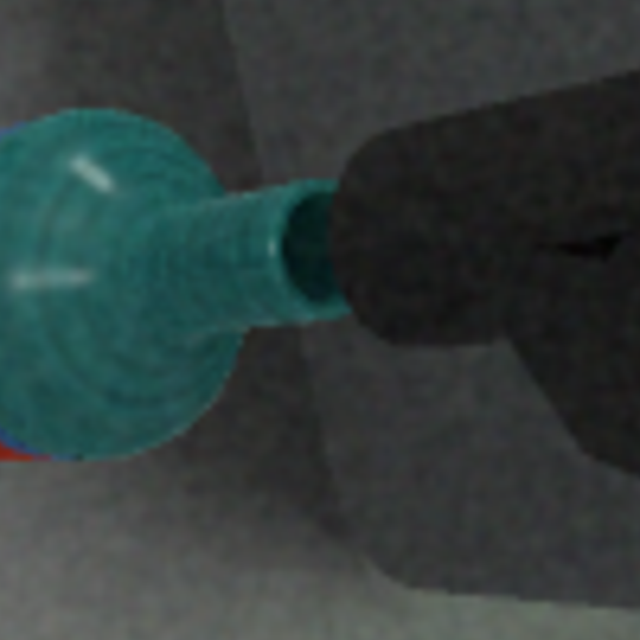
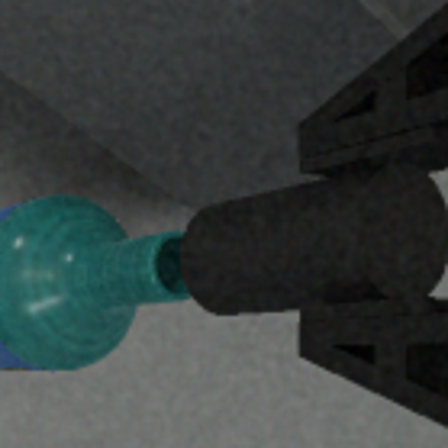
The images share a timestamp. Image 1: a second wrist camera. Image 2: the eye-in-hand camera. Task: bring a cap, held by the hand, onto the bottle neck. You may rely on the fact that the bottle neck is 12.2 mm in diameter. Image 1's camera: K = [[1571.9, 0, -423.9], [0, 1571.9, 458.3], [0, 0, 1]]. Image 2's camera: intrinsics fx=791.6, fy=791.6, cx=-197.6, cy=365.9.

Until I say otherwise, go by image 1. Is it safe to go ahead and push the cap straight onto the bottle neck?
Yes. It's lined up and straight, so push it straight on.
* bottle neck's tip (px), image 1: (327,248)
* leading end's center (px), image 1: (410,238)
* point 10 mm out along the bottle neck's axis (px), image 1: (427,232)
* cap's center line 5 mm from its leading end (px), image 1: (465,229)
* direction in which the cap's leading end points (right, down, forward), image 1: [-0.35, 0.00, 0.94]
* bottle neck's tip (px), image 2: (179,265)
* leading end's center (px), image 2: (221,259)
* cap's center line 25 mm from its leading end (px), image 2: (383,236)
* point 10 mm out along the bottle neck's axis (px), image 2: (229,258)
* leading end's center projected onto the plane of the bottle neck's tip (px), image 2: (180,265)
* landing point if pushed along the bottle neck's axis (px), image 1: (329,251)
